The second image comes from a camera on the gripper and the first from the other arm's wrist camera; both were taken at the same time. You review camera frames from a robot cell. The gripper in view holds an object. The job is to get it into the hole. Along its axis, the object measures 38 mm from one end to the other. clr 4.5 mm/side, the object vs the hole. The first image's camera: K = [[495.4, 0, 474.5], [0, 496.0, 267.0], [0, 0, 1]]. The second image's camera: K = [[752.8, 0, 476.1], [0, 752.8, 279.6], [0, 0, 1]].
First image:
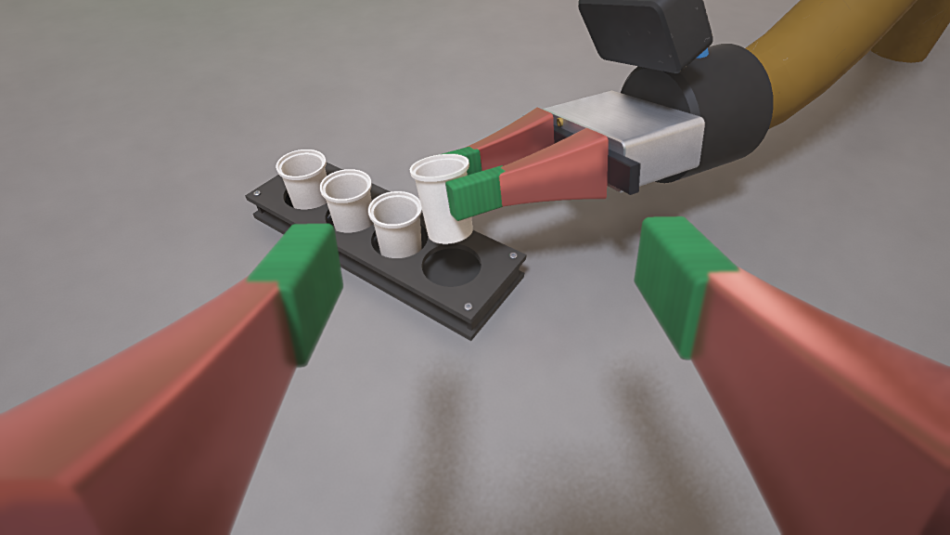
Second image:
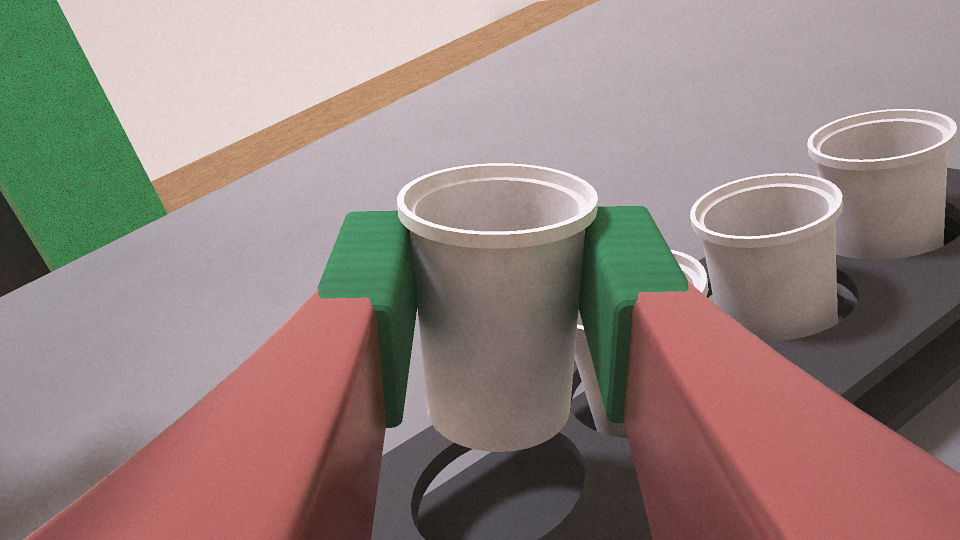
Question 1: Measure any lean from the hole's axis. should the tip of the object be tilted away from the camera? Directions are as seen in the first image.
yes
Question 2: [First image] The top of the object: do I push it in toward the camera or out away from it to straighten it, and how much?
In toward the camera, 13.6 degrees
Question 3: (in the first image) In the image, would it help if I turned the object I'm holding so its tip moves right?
No
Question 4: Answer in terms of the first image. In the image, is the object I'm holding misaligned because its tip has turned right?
Yes
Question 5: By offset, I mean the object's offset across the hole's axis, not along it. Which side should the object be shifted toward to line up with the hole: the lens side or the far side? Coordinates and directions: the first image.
the lens side
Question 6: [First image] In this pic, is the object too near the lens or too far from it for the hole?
Too far
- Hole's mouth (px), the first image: (451, 264)
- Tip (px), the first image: (450, 231)
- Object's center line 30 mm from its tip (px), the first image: (441, 180)
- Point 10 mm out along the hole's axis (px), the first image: (450, 251)
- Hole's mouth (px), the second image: (496, 483)
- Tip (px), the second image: (498, 405)
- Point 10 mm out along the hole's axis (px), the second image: (481, 442)
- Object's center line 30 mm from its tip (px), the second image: (497, 244)
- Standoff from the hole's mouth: 19.0 mm
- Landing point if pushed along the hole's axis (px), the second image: (525, 486)
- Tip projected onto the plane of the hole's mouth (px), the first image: (451, 256)
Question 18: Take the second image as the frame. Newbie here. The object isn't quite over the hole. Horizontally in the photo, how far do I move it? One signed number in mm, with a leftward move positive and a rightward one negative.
+4.9 mm
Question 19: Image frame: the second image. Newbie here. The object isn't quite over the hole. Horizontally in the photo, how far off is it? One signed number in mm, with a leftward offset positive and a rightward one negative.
-4.9 mm
